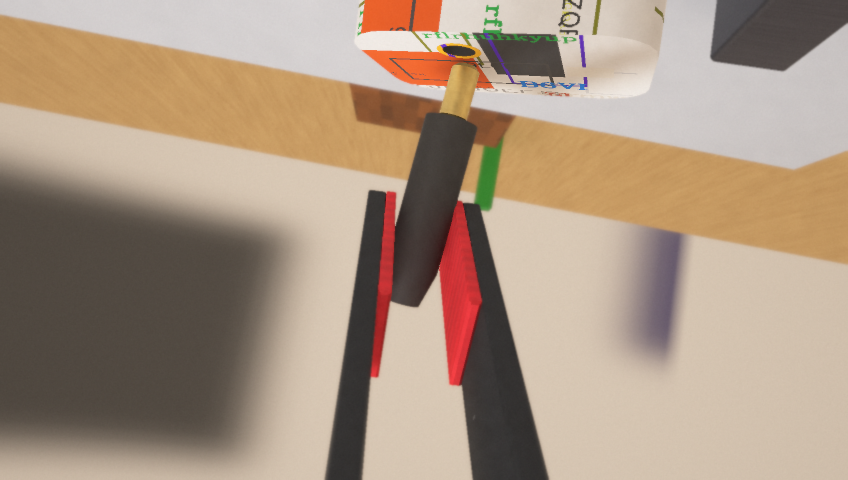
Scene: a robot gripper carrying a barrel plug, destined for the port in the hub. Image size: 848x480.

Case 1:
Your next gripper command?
Swing the barrel plug's back end 8.0° right, pivoting on its leading end. Move the barrel plug 2 mm left and 8 mm towards the camera. Then slide it straight in.
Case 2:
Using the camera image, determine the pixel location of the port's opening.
(459, 50)
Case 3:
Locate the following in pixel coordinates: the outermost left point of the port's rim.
(442, 48)
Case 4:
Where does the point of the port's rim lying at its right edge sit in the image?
(475, 52)
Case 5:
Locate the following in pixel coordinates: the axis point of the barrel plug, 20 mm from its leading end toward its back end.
(439, 166)
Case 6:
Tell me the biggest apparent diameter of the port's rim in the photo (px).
33
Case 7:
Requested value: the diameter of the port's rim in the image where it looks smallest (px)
10
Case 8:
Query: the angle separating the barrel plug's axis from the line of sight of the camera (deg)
73.7
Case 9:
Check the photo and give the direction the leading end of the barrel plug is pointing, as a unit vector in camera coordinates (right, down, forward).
[0.27, -0.96, -0.03]
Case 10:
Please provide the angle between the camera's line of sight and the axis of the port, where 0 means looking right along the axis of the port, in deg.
73.0
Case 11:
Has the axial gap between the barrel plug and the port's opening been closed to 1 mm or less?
Yes
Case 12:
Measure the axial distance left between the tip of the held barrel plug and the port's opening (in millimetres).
0
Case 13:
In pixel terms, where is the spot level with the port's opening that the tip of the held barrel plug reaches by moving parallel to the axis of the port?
(467, 64)
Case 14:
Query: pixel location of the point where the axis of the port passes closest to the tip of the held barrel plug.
(458, 53)
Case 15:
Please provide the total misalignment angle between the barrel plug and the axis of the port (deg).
8.1
